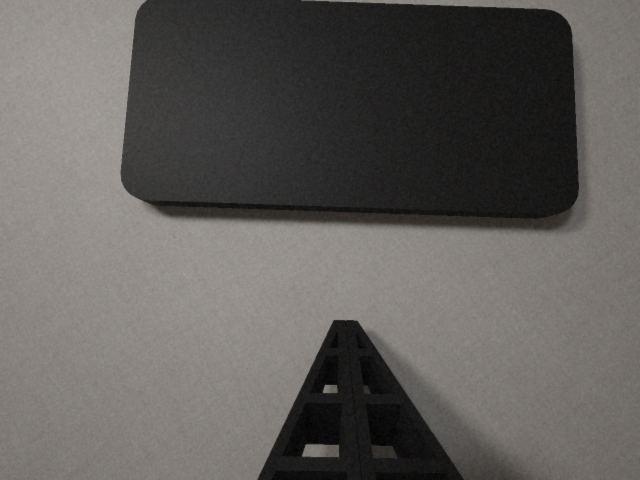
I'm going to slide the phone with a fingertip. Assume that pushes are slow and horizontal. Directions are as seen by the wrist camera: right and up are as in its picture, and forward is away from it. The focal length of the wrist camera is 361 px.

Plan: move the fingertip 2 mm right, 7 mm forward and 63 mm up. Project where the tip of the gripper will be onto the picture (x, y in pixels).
[349, 156]

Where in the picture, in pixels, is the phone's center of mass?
[350, 107]

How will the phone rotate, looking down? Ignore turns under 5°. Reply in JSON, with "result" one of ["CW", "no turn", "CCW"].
{"result": "no turn"}
